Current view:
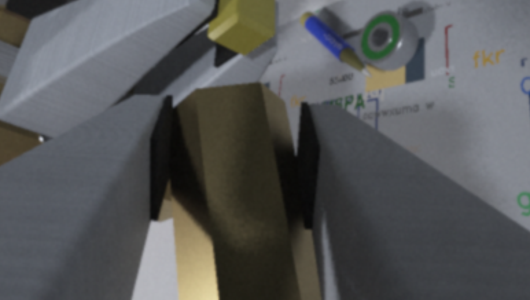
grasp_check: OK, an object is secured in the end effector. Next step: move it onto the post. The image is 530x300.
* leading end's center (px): (225, 106)
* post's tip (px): (241, 39)
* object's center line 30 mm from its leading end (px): (245, 247)
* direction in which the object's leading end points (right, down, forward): [-0.14, -0.85, 0.51]
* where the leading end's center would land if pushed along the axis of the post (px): (229, 43)
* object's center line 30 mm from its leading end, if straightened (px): (216, 243)
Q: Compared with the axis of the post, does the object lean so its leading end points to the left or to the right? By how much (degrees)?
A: left, 11°
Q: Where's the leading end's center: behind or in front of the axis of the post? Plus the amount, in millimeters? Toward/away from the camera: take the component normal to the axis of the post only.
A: behind, 2 mm
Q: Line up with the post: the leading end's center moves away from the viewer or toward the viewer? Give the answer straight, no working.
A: toward
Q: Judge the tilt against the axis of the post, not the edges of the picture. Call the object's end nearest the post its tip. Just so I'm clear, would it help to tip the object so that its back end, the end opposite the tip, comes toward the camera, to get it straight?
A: Yes
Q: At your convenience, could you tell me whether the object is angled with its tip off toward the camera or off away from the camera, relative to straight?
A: Toward
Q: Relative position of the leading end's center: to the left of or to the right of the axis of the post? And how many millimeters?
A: left, 3 mm
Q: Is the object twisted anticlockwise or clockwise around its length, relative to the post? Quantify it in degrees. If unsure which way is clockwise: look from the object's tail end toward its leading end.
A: anticlockwise, 35°
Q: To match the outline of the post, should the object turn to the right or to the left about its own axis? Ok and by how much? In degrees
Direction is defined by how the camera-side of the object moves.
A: right, 35°
